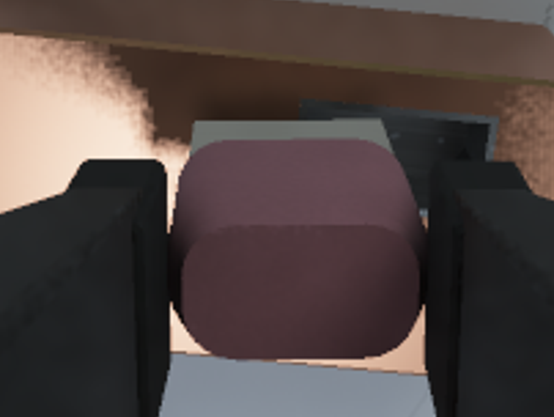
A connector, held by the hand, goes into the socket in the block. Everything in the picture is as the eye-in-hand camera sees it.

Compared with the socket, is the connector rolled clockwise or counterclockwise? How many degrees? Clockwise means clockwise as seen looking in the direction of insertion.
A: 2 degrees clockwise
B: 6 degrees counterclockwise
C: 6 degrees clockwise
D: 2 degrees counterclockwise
B
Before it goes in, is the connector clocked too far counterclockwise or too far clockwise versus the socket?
counterclockwise
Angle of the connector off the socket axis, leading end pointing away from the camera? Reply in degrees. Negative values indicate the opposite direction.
-1
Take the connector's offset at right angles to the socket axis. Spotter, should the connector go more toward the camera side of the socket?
No
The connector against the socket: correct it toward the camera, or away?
away
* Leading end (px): [287, 165]
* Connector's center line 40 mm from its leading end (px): [300, 292]
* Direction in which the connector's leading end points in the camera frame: [-0.02, -0.31, 0.95]
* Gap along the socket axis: 6 mm
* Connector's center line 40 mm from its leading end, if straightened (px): [291, 287]
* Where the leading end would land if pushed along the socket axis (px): [287, 150]
